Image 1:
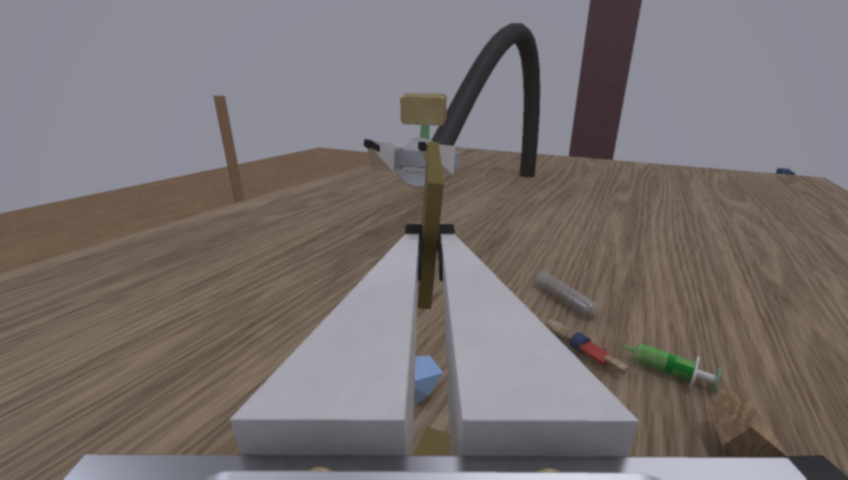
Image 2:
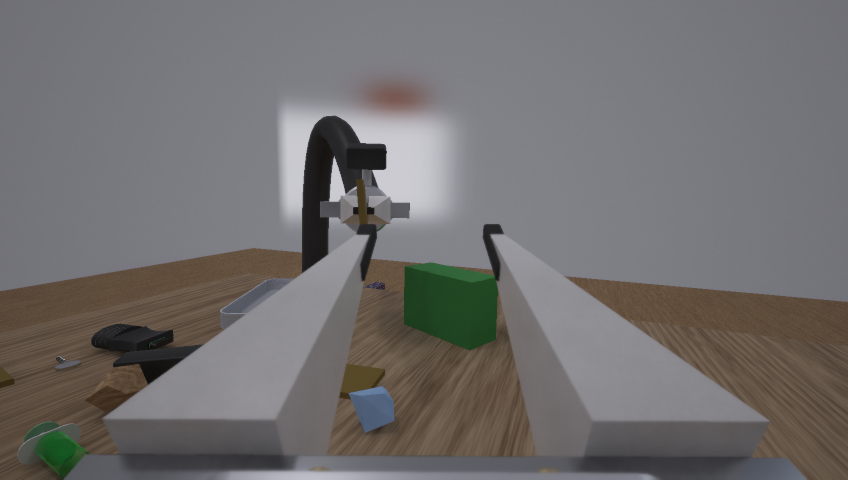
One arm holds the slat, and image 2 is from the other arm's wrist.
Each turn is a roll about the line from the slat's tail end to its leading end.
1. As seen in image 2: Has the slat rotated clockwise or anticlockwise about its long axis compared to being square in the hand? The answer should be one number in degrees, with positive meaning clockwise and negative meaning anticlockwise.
-4.7

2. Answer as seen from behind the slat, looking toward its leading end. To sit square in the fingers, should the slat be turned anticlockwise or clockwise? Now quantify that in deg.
4.7° anticlockwise

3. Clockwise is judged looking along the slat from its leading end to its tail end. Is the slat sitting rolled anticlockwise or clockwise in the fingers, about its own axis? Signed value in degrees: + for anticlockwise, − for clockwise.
+4.7
